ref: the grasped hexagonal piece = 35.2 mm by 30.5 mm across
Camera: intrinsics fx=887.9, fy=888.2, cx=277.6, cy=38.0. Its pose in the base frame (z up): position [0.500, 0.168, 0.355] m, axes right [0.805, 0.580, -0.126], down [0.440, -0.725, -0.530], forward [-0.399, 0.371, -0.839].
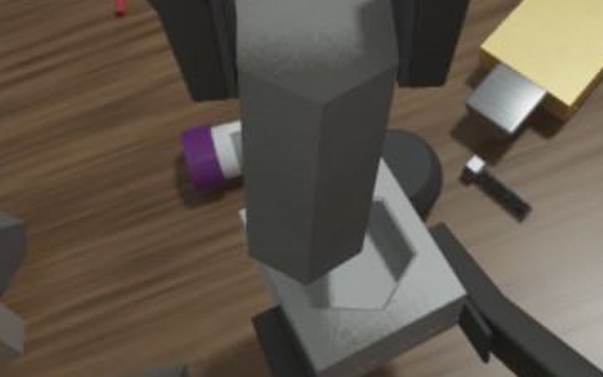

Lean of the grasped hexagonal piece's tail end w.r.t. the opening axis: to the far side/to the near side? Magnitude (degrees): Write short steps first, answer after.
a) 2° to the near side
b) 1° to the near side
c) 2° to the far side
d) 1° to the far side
Tip at [303, 223]
50 mm back along its center line: [309, 128]
If it were straight, that would be at [295, 134]
The difference has a component of 5.7 px to the far side
At about 3.88 px/mm, that's 5.7 / 3.88 = 1.5 mm
Its tail end leans asin(1.5 / 50) = 2° that way, so its tip points to the near side
=> c
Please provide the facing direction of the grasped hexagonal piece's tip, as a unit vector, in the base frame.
[-0.06, -0.14, -0.99]
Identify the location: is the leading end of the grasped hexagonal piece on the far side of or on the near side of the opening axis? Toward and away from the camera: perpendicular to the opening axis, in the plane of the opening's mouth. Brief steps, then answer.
Tip at [303, 223], opening at [348, 250]
Gap along the axis ≈ 17.6 mm
Pushed straight in, it lands at [305, 247]
Its miss has a component of 4.0 px to the far side
Scale that way ≈ 3.32 px/mm
Offset = 4.0 / 3.32 = 1.2 mm
=> Far side
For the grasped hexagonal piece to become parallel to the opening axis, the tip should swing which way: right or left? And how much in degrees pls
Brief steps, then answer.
Tip at [303, 223]
50 mm back along its center line: [309, 128]
If it were straight, that would be at [295, 134]
The difference has a component of 14.2 px right
At about 4.4 px/mm, that's 14.2 / 4.4 = 3.2 mm
Its tail end leans asin(3.2 / 50) = 4° that way, so its tip points left
=> Right, 4°
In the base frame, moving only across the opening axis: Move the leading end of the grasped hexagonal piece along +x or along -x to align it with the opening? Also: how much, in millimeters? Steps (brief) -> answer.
Move right ≈ 12.4 mm, along [0.80, 0.59, -0.07]
Move to the far side ≈ -1.2 mm, along [-0.59, 0.80, -0.05]
x: 12.4 × 0.8 + -1.2 × -0.59 = 10.6 mm
=> +x, 10.6 mm
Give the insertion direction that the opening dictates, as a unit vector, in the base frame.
[-0.03, -0.08, -1.00]
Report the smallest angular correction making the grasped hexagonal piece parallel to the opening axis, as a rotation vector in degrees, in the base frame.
[4, -2, 0]
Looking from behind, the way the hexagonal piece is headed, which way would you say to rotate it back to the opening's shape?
Counterclockwise.
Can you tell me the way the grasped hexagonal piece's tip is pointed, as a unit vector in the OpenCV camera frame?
[0.00, 0.60, 0.80]
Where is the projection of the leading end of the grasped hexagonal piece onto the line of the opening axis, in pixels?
[349, 226]
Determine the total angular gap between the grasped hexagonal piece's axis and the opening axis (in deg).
4°
